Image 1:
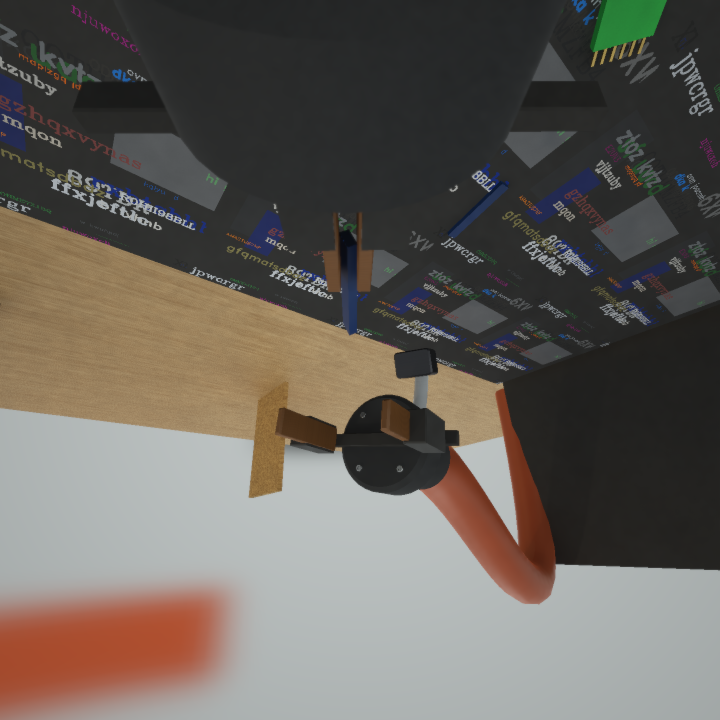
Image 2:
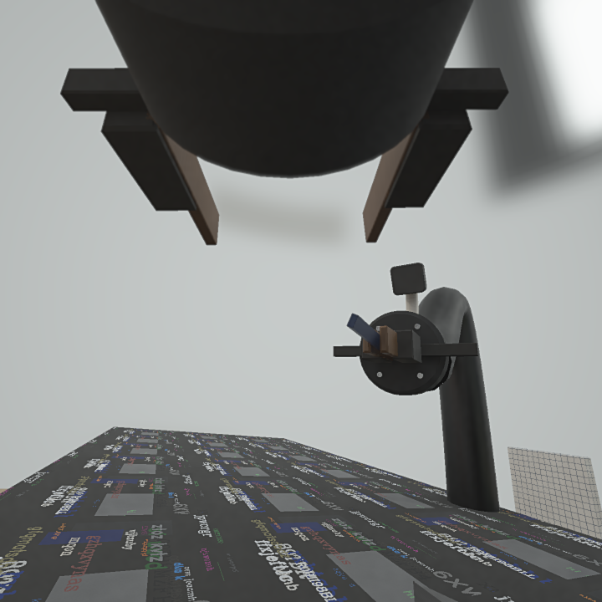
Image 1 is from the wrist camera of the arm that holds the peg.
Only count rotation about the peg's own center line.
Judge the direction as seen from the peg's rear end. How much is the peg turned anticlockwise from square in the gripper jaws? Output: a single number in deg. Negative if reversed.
+23

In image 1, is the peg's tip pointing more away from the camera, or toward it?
Away

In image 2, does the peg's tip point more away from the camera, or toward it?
Toward

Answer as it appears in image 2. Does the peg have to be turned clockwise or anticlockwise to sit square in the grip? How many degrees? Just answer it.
Anticlockwise, 23°
